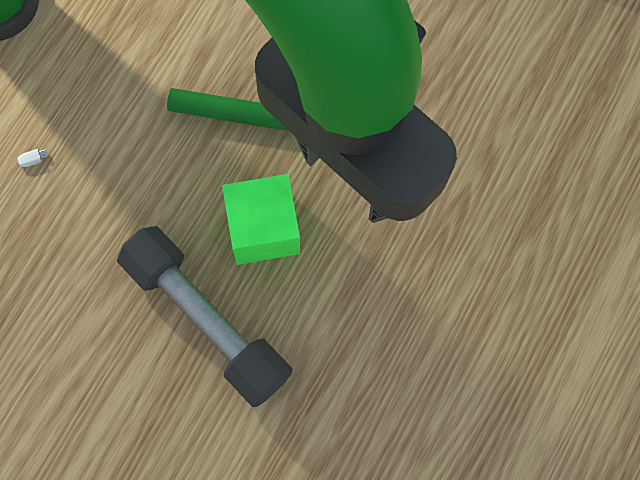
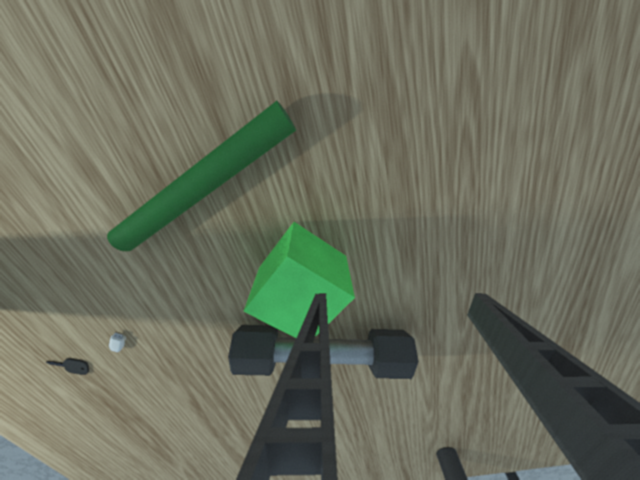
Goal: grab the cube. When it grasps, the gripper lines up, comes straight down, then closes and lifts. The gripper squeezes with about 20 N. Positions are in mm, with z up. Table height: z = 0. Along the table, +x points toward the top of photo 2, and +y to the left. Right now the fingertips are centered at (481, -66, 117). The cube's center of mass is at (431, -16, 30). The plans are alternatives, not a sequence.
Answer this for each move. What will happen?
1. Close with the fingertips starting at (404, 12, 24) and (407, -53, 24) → It slips out as the fingers close.
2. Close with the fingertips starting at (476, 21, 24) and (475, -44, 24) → It slips out as the fingers close.
